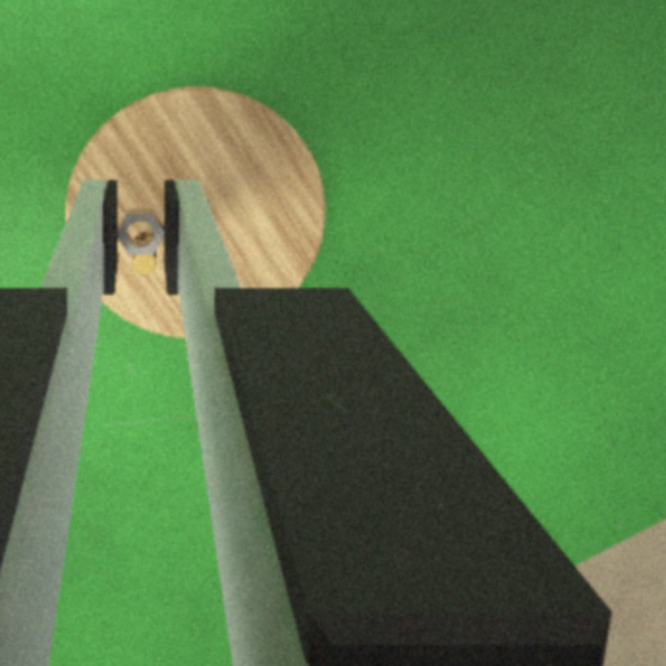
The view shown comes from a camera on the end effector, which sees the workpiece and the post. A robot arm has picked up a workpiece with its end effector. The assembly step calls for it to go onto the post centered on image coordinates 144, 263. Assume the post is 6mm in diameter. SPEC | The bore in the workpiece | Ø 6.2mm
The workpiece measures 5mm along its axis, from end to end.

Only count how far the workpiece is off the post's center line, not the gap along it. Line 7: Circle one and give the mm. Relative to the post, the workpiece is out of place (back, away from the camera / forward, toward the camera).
Forward, toward the camera, 9 mm
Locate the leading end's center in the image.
[140, 228]
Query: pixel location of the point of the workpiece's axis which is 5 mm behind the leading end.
[140, 234]
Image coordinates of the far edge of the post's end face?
[144, 275]
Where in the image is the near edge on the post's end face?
[144, 252]
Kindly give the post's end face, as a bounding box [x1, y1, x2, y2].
[132, 252, 156, 275]
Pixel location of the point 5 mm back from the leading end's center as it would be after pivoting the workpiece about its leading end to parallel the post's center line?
[140, 234]
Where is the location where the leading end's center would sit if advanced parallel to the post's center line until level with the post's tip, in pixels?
[140, 225]
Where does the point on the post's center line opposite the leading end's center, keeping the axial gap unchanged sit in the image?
[144, 266]
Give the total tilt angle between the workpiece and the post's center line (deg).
0.6°
